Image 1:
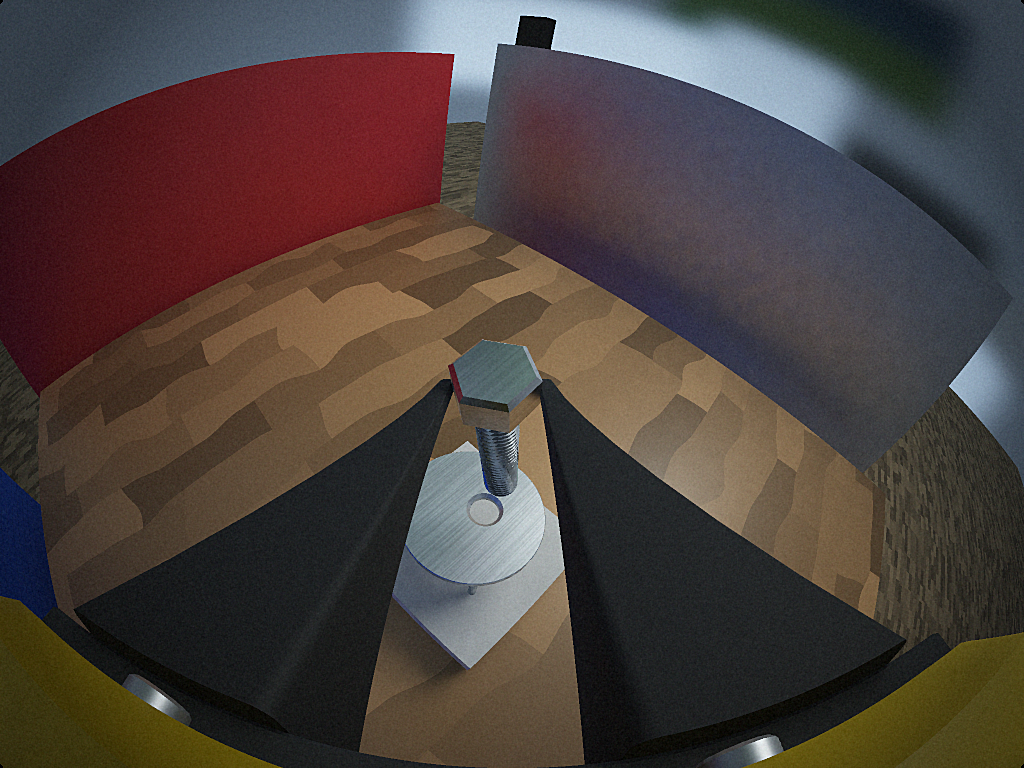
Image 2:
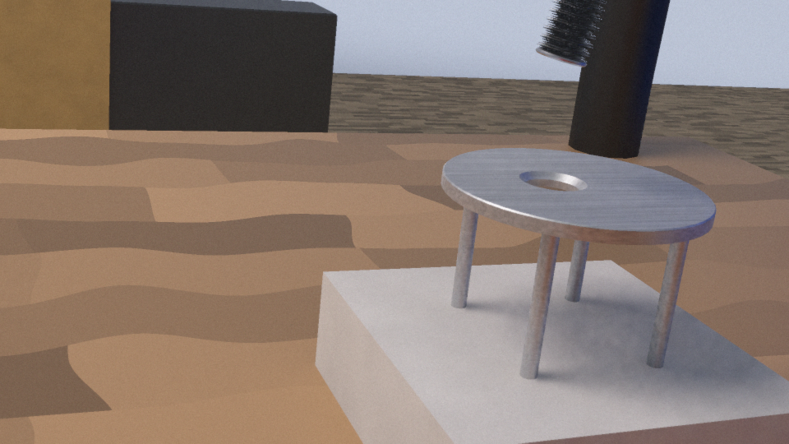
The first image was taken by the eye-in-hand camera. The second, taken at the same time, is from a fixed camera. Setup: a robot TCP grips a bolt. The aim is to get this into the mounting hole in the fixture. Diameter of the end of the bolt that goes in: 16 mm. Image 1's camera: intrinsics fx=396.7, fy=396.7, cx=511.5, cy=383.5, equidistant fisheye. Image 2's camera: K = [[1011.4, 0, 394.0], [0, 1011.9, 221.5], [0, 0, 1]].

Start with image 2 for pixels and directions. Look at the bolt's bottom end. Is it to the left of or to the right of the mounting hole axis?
Left
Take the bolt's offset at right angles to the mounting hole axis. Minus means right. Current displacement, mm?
3.4 mm
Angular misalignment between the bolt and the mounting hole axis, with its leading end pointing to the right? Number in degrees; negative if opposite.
-10
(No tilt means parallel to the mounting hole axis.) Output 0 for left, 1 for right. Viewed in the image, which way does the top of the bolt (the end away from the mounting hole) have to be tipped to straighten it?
0
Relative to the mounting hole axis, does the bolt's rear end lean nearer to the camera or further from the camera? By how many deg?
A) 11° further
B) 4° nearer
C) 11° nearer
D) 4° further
D
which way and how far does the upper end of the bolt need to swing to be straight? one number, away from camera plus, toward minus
-4°
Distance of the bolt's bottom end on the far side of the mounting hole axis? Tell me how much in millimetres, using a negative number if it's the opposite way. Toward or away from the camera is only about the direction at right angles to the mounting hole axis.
3.1
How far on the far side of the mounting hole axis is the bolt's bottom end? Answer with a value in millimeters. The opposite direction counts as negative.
3.1
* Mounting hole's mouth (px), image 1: (484, 509)
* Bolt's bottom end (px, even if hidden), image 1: (500, 482)
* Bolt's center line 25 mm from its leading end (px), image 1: (499, 458)
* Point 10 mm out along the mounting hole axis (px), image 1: (486, 501)
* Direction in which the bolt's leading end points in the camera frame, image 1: [0.00, 0.60, 0.80]
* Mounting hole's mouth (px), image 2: (553, 180)
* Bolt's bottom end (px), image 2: (560, 59)
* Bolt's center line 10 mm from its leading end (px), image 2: (571, 25)
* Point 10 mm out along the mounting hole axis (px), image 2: (558, 148)
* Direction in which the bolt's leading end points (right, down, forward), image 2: [-0.28, 0.92, 0.28]
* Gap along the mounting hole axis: 35.6 mm
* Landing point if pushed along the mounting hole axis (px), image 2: (542, 176)
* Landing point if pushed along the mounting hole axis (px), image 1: (492, 513)
